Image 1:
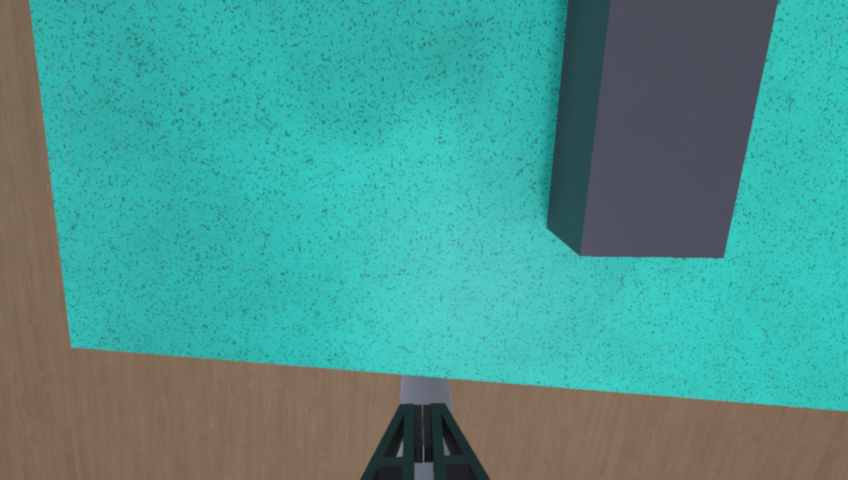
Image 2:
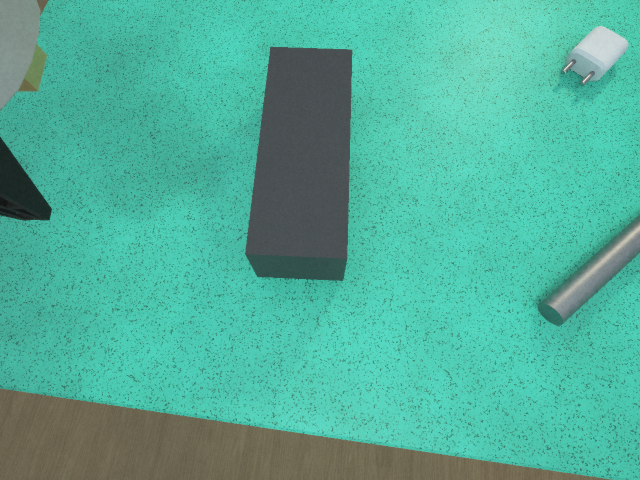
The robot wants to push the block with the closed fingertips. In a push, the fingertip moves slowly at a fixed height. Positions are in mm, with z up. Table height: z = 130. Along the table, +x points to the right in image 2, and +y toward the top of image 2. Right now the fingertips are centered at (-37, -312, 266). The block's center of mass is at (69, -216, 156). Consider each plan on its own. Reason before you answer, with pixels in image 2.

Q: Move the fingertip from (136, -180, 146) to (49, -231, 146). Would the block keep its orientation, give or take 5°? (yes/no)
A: Center of mass: (305, 160)
Path: (388, 129) to (279, 184)
Looking along the push, its line passes 2 mm left of the center of mass.
That leaves almost no lever to turn it.
Answer: yes

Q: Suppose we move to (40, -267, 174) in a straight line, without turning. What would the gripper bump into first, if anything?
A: Path of the gripper's tip: (37, 214) to (259, 210)
Height above the table: 136 mm to 44 mm
After 118 mm, a finger hits the block at (250, 214).
Answer: The block

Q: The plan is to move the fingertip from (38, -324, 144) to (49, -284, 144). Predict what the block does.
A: Center of mass: (305, 160)
Path: (259, 304) to (277, 249)
Looking along the push, its line passes 1 mm left of the center of mass.
That leaves almost no lever to turn it.
Answer: It slides along with almost no turn.

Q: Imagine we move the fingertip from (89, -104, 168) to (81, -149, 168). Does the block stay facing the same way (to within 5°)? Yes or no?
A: Center of mass: (305, 160)
Path: (330, 36) to (320, 78)
The line of the push goes through the center of mass.
That leaves almost no lever to turn it.
Answer: Yes

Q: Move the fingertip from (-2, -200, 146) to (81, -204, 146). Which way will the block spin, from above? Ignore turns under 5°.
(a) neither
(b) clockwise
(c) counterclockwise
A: Center of mass: (305, 160)
Path: (217, 150) to (321, 154)
Looking along the push, its line passes 13 mm left of the center of mass.
Pushing on the left turns it clockwise.
Answer: b
